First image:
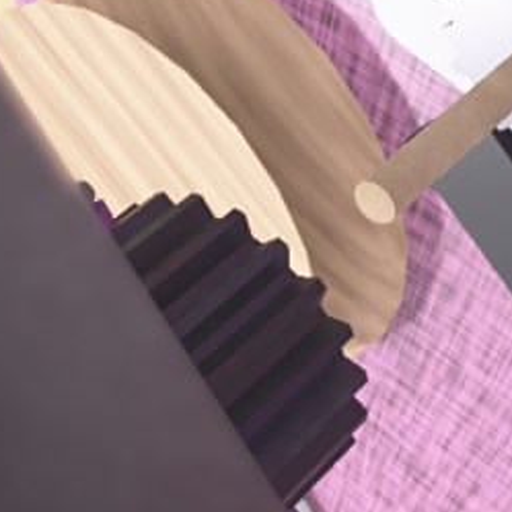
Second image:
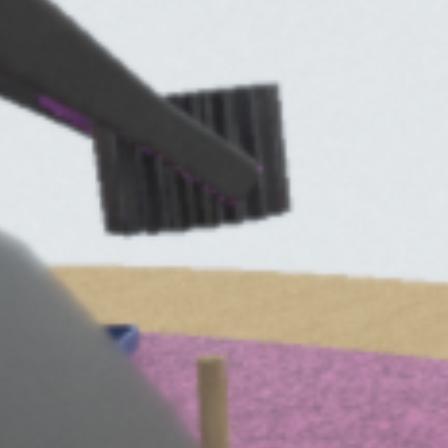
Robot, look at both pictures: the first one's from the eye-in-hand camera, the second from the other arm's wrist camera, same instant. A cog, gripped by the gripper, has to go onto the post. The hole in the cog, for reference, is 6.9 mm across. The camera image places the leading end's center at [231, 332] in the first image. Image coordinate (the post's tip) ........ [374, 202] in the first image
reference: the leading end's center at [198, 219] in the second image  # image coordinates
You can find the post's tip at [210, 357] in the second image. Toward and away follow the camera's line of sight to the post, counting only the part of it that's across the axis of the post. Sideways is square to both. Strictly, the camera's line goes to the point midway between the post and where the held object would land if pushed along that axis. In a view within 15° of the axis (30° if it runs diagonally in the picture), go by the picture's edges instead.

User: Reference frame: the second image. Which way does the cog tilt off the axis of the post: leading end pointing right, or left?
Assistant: right
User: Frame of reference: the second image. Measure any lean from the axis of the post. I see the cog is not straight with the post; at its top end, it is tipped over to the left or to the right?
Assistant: It is tipped to the left.
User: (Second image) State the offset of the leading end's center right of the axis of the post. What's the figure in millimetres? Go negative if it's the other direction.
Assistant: -1.2
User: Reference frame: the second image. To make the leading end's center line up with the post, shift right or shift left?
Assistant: right
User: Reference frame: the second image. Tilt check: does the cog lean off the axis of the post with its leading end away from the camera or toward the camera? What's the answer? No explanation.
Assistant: away
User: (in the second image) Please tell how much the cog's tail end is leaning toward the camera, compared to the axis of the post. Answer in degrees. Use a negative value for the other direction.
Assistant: 2.4
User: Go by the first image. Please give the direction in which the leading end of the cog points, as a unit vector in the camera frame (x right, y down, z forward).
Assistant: [0.67, -0.54, 0.51]
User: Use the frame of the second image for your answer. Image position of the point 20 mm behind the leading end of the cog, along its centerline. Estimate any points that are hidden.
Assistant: [185, 110]
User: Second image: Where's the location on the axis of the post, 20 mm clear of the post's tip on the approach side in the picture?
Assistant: [206, 250]
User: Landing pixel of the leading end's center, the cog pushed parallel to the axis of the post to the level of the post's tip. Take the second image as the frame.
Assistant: [204, 357]
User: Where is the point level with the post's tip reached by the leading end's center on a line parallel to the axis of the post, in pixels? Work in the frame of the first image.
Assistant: [381, 201]
